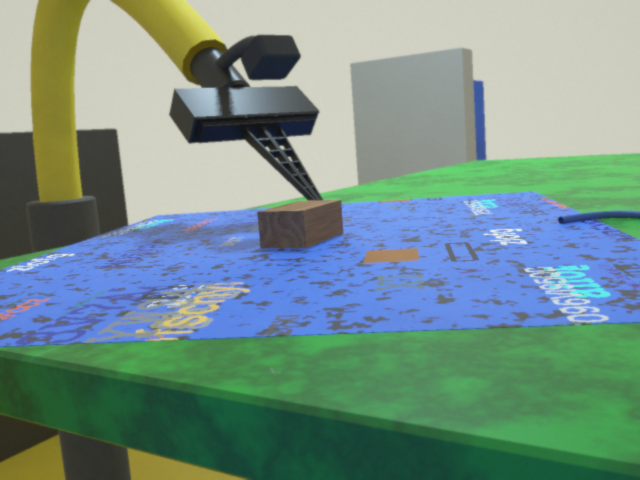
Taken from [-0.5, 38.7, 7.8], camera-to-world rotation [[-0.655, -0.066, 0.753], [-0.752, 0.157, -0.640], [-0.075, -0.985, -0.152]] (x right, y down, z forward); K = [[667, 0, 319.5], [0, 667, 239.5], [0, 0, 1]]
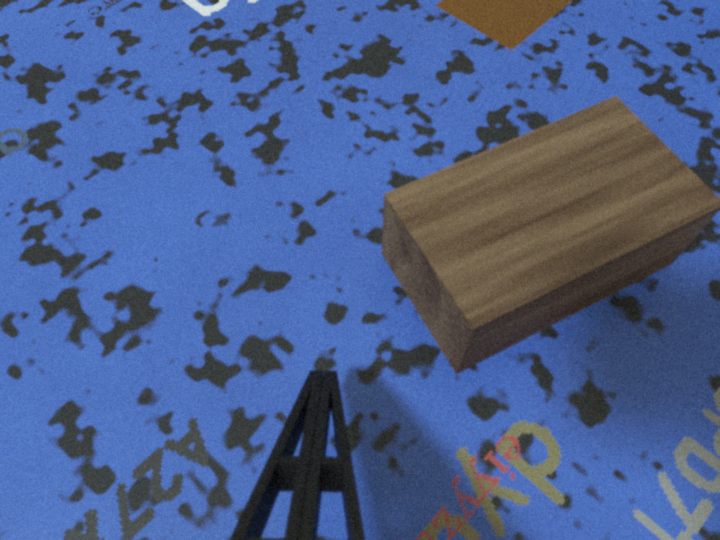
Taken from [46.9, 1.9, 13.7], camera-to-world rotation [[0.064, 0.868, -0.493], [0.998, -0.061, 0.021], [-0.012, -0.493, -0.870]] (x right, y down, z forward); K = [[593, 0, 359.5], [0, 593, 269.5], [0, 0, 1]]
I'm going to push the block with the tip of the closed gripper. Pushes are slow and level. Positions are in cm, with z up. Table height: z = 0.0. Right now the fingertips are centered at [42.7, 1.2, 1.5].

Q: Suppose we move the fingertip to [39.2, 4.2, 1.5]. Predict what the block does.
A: It slides, and turns clockwise by about 10° (seen from above).

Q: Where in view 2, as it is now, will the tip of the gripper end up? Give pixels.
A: [442, 234]

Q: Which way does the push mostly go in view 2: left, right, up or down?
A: up
